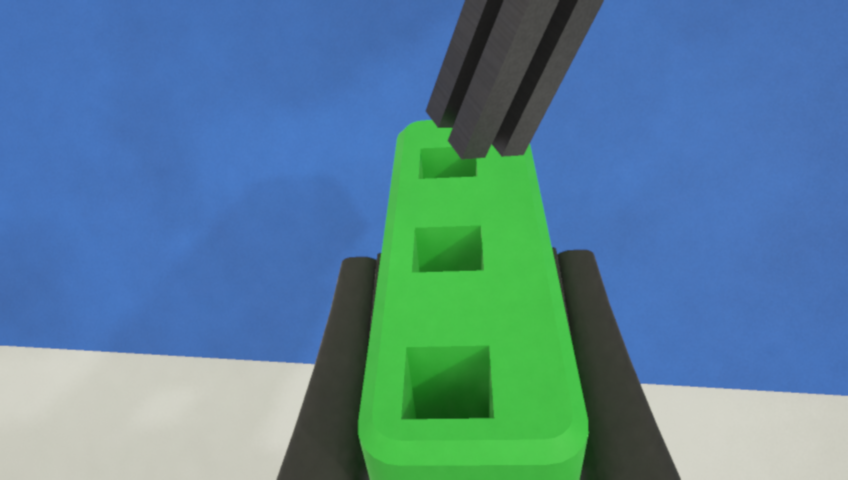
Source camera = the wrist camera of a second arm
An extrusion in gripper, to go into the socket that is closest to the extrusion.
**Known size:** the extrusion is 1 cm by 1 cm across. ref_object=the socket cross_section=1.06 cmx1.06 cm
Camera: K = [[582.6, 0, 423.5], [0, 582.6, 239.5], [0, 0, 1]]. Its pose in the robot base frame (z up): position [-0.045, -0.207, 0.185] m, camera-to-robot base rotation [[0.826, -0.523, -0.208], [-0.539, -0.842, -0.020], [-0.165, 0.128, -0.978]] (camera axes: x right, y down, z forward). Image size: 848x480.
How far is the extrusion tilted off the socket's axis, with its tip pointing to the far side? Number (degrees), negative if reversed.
3.4

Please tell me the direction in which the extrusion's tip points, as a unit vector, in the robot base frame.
[-0.74, -0.44, -0.51]

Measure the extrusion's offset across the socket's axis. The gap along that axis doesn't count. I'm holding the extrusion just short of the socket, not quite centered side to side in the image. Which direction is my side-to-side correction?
Leftward.

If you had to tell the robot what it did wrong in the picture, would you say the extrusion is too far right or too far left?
I'd say it's too far right.

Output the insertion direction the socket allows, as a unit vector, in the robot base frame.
[-0.48, -0.70, -0.54]

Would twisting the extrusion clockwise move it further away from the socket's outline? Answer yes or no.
No

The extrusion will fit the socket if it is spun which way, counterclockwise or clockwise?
clockwise

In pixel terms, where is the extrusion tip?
(474, 133)

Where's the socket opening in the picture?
(447, 248)

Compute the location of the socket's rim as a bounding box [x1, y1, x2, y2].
[411, 225, 484, 272]

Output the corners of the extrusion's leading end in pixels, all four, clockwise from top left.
(425, 111), (485, 110), (523, 155), (461, 159)

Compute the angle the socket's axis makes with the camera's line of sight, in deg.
49.6°

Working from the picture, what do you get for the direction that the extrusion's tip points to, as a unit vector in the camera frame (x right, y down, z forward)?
[-0.30, 0.69, 0.66]

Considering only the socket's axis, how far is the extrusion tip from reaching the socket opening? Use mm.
19.5 mm

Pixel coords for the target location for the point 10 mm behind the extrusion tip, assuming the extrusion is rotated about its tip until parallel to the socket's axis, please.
(472, 59)

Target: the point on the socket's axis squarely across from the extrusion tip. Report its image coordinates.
(441, 135)

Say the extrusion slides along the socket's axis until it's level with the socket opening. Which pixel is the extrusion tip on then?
(476, 246)
